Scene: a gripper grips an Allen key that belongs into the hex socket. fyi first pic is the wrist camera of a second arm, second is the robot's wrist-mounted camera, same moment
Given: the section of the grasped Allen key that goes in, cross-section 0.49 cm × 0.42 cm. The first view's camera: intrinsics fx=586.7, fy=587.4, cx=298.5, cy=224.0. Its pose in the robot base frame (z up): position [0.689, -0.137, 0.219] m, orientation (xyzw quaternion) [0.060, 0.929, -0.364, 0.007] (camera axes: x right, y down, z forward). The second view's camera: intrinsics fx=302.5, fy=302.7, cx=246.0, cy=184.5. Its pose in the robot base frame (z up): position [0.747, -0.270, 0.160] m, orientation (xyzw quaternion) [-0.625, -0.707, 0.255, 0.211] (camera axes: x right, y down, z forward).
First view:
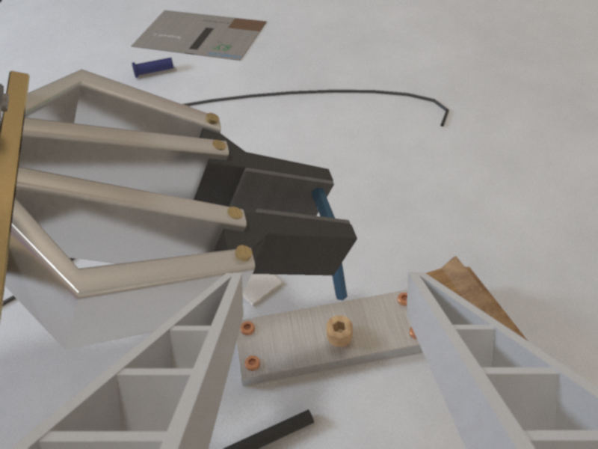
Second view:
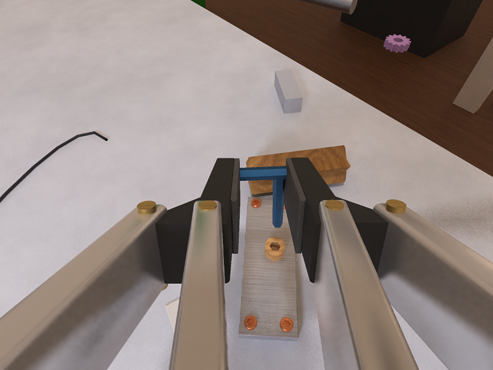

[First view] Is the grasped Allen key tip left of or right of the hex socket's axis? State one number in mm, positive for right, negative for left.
0.9
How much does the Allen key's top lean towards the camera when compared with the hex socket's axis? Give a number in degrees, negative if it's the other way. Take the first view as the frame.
-1
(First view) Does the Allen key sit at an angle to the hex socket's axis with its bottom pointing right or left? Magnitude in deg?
6° right
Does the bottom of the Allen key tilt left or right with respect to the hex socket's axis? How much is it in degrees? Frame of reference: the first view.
6° right
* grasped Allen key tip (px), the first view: (341, 296)
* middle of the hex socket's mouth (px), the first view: (339, 326)
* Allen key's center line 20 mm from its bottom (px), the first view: (335, 262)
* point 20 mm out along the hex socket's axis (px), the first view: (339, 297)
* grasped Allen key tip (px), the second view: (277, 223)
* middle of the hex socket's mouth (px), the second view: (275, 245)
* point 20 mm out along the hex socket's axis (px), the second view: (277, 226)
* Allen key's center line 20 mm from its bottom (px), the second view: (278, 202)
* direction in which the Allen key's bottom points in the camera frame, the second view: [0.07, 0.55, 0.83]
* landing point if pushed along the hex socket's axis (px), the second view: (275, 244)
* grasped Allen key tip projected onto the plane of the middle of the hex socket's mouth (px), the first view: (341, 326)
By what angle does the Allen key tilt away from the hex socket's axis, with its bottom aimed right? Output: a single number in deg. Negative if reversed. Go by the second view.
2
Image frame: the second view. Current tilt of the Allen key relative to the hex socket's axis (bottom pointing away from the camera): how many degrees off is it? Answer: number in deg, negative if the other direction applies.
5
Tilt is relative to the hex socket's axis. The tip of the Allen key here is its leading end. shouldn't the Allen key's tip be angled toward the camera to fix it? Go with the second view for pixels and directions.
yes
